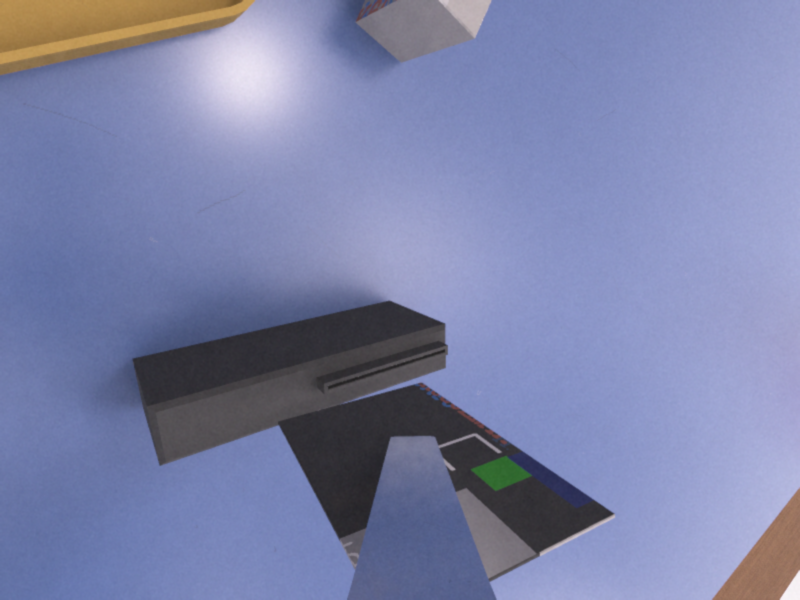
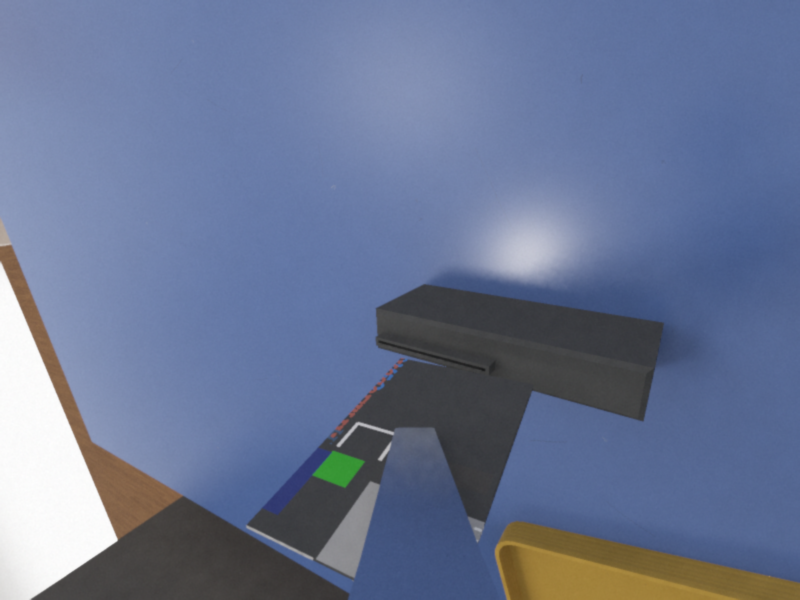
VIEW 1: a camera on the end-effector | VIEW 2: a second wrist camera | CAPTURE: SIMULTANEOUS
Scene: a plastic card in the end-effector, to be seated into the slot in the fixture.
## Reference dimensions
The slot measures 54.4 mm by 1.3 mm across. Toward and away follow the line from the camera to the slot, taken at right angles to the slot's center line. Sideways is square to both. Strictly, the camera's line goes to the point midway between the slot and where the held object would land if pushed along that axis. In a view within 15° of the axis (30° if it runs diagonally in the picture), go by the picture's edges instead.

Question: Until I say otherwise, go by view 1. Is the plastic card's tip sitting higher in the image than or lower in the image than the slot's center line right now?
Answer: Lower
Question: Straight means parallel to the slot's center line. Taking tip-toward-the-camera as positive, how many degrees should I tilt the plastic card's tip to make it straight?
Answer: 8.0 degrees
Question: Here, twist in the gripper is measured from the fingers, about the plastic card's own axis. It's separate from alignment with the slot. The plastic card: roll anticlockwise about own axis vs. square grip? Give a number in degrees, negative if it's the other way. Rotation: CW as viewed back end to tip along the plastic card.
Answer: 0.6
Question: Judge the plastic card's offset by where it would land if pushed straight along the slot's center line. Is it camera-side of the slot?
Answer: Yes.
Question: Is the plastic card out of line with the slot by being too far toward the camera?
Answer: Yes
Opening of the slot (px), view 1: (391, 367)
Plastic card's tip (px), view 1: (354, 401)
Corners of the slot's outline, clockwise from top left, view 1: (330, 385), (443, 350), (443, 352), (330, 388)
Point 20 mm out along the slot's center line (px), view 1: (421, 387)
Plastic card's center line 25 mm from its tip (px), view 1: (383, 431)
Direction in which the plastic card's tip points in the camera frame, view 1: [-0.45, -0.18, 0.88]
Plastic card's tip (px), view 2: (462, 370)
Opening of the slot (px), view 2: (427, 354)
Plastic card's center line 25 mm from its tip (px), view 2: (438, 408)
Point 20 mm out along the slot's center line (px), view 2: (401, 374)
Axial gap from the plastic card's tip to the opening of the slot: 9.7 mm
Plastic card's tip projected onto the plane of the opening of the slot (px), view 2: (473, 360)
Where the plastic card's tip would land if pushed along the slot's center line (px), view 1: (341, 391)
